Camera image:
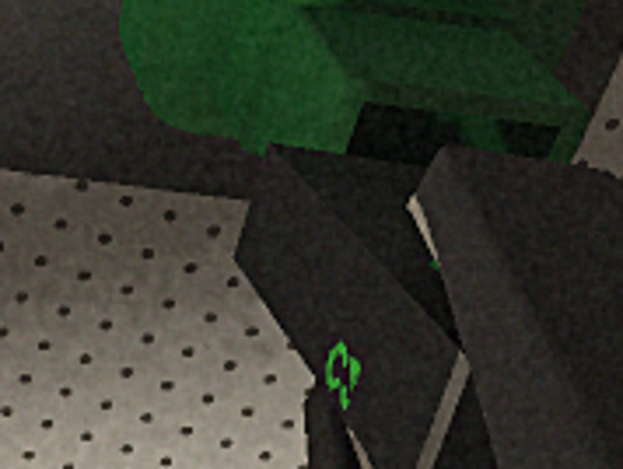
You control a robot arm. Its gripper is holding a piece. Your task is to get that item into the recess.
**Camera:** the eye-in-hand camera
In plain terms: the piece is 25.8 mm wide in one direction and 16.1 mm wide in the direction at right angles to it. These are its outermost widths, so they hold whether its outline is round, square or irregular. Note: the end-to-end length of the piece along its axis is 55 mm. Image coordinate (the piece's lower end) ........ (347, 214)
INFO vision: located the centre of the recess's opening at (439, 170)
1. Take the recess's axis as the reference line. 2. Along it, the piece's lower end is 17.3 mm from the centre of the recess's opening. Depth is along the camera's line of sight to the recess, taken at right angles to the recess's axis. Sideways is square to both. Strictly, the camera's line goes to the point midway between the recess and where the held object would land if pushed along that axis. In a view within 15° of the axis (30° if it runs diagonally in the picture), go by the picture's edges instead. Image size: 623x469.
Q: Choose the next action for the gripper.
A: Swing the piece's tail end 6.6° left and 5.9° away from the camera, pivoting on its tip. Twist it 2.2° counterclockwise, as seen from its tail end. Shift the piece 12.7 mm right and 14.0 mm away from the camera. Then push it straight in.
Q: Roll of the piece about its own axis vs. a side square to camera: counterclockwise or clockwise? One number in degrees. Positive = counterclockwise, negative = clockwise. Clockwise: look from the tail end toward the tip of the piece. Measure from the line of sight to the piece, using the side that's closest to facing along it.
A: 35.3
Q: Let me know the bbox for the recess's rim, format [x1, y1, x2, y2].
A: [323, 101, 561, 235]
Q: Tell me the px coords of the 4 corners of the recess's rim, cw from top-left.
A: (363, 101), (561, 127), (512, 235), (323, 211)
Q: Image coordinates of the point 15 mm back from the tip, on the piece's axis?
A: (394, 264)
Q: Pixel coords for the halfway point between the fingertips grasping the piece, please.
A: (444, 293)
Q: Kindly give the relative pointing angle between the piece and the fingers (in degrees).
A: 15.0
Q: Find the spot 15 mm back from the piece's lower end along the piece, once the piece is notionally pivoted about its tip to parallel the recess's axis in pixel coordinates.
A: (388, 281)
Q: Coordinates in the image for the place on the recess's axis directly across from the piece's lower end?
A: (491, 237)
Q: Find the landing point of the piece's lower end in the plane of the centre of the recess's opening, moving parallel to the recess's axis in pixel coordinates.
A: (307, 148)
